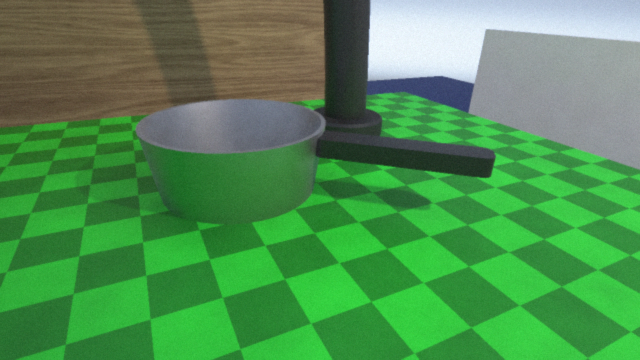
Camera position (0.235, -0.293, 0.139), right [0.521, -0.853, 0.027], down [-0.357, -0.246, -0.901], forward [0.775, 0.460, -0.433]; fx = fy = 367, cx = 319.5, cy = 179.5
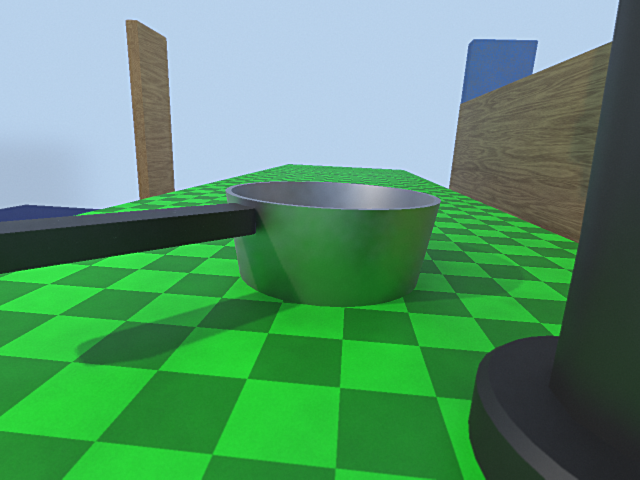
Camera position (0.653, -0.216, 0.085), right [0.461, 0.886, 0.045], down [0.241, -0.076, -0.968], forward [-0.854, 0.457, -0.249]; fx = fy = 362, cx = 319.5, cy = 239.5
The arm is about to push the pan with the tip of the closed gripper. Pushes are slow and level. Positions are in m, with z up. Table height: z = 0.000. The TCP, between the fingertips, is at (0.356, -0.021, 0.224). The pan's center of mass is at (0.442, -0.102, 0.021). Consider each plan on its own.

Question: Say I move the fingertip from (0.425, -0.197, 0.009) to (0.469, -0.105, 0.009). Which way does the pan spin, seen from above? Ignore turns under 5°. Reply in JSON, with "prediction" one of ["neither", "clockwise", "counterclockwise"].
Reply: {"prediction": "counterclockwise"}

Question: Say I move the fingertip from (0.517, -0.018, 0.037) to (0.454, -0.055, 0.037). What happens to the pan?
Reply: It slides, and turns counterclockwise by about 15° (seen from above).

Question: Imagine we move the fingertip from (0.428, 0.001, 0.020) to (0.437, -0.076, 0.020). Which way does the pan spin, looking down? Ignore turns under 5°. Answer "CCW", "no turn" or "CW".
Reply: no turn
